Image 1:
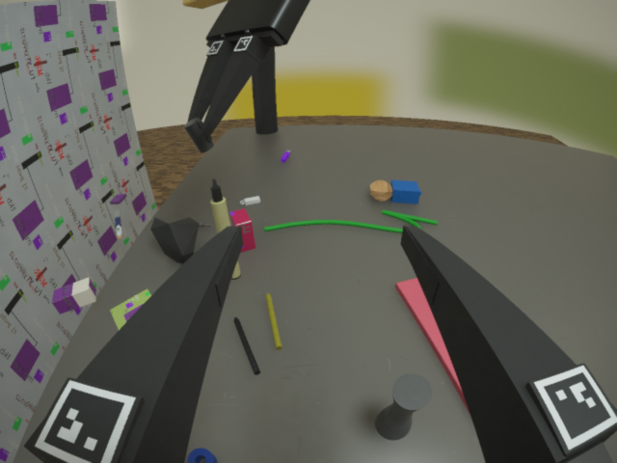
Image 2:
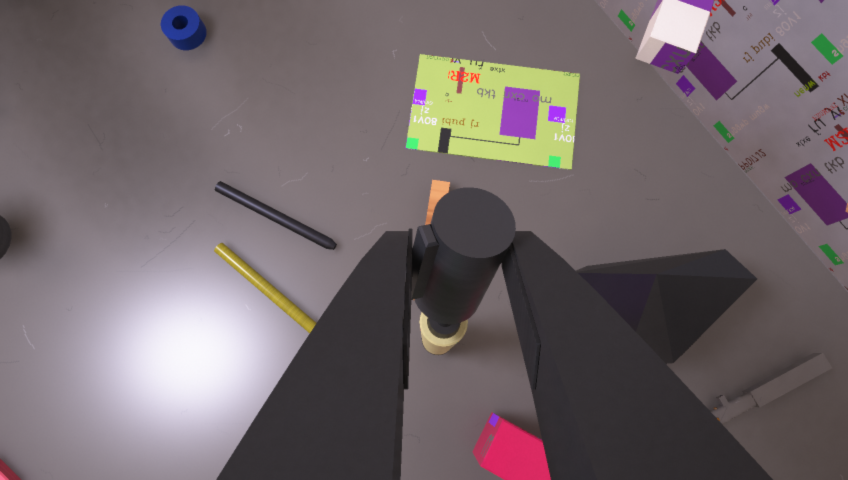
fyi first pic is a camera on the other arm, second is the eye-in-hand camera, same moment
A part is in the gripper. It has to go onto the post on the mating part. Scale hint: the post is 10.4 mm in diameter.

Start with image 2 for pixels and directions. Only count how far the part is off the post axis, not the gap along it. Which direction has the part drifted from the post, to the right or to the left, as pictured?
It has drifted to the left.

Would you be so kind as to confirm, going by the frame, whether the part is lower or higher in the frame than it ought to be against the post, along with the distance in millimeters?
Higher, 1.8 mm

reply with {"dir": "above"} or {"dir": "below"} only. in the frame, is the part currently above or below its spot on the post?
{"dir": "above"}

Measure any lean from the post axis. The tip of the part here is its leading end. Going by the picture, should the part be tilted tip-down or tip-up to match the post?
tip-up

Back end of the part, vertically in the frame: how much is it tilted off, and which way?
19°, up

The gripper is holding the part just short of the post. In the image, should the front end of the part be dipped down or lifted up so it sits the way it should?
up

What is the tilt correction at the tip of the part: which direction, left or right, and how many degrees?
Right, 8°
